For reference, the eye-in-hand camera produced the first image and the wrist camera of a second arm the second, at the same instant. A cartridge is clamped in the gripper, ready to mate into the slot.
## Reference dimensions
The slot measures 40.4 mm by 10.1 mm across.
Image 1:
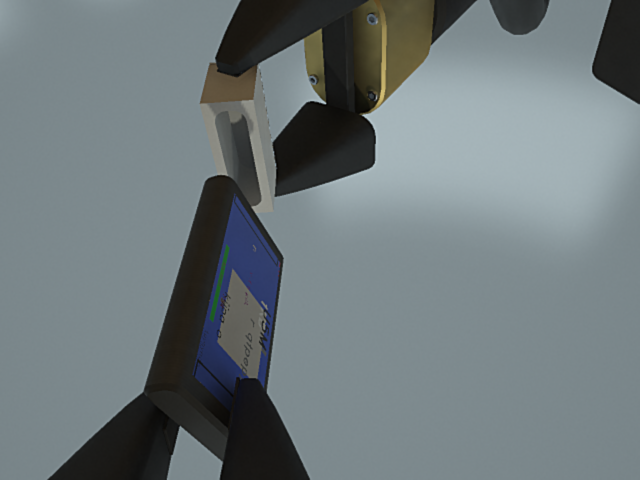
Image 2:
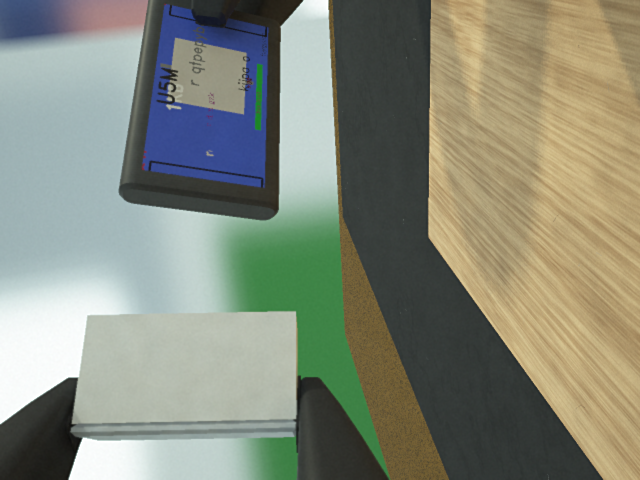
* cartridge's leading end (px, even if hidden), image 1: (246, 222)
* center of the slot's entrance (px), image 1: (239, 162)
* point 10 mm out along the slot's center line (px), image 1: (237, 181)
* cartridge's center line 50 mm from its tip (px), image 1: (217, 368)
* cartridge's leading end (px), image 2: (201, 205)
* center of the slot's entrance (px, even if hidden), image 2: (198, 322)
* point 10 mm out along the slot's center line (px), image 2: (200, 282)
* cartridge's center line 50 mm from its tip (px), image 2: (213, 56)
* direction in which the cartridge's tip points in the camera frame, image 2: [0.02, 0.89, -0.45]
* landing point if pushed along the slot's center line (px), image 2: (193, 317)
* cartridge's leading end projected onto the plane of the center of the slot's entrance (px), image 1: (253, 162)
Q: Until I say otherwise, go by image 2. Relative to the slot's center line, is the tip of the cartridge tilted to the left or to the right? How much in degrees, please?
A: left, 0.7°
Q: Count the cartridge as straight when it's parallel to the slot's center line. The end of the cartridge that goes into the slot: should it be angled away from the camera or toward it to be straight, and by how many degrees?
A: Away from the camera, 3.6°
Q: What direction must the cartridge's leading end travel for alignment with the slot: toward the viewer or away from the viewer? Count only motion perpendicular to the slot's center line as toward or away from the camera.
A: away
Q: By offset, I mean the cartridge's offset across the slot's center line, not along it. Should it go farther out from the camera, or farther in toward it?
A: Farther out from the camera, 4 mm.
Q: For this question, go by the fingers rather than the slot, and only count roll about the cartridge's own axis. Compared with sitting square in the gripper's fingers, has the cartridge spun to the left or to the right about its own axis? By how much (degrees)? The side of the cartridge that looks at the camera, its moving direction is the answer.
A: right, 20.1°
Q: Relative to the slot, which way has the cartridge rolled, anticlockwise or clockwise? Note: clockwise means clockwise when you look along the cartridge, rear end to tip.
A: anticlockwise
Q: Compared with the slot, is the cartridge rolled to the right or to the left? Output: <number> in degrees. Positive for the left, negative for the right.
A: -17.4
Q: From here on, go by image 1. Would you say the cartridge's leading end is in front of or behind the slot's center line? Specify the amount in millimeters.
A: in front, 1 mm
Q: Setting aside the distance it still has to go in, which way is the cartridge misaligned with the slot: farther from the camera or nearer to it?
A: Nearer
